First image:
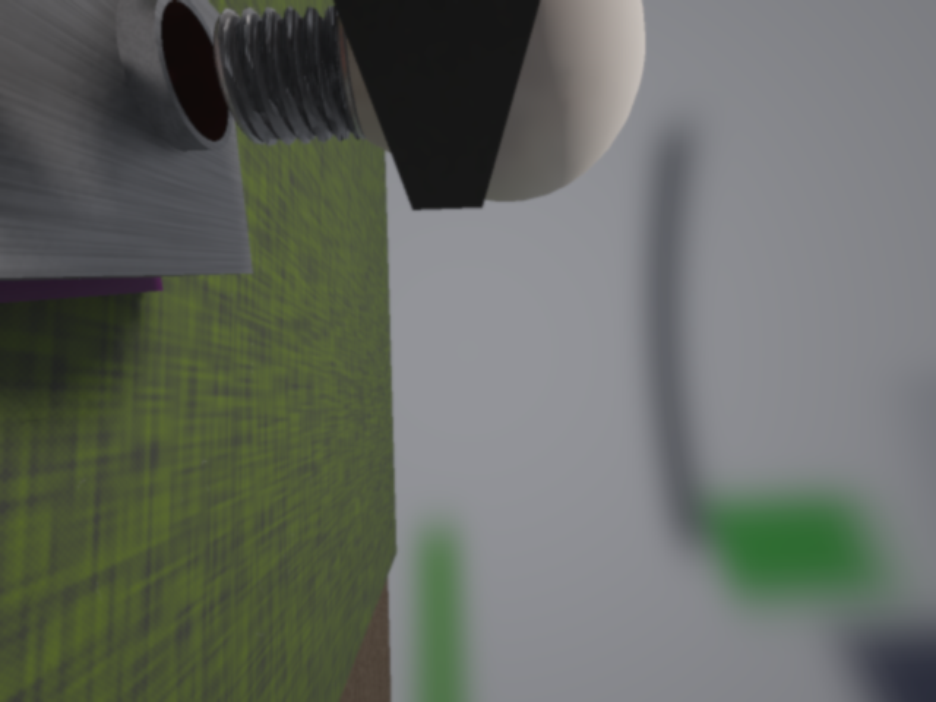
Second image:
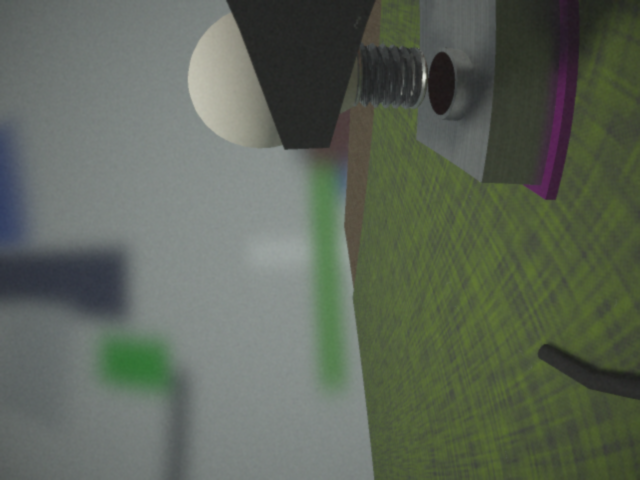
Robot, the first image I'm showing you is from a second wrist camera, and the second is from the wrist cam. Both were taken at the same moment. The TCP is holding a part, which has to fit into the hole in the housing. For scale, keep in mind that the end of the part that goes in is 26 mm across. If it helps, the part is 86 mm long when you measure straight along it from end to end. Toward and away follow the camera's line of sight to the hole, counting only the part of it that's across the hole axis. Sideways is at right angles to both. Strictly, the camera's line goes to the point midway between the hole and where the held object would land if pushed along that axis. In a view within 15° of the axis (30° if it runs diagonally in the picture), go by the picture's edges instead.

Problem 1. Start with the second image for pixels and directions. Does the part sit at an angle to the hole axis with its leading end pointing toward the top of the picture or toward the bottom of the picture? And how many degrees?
Down, 1 degree

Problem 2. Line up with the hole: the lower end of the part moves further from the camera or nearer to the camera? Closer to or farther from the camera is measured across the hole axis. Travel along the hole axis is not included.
Nearer

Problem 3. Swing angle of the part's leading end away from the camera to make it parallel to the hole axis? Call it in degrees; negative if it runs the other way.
-1

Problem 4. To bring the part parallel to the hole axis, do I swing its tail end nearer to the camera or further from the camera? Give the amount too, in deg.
Further, 1 degree
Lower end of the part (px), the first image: (242, 82)
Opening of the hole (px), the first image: (199, 75)
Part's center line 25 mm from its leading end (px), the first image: (356, 76)
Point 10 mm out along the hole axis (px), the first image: (245, 74)
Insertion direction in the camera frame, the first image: [-1.00, 0.04, -0.03]
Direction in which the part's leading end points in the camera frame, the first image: [-1.00, 0.06, -0.01]
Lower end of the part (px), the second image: (416, 78)
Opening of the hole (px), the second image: (440, 83)
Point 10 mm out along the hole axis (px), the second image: (417, 80)
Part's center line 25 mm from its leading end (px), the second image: (354, 74)
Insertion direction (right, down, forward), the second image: [1.00, -0.05, 0.03]
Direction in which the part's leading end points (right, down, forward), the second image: [1.00, -0.04, 0.05]
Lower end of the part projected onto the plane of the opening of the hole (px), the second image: (438, 80)
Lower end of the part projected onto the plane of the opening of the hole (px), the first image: (198, 83)

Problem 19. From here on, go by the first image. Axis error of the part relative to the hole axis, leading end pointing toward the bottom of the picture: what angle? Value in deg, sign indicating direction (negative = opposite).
1
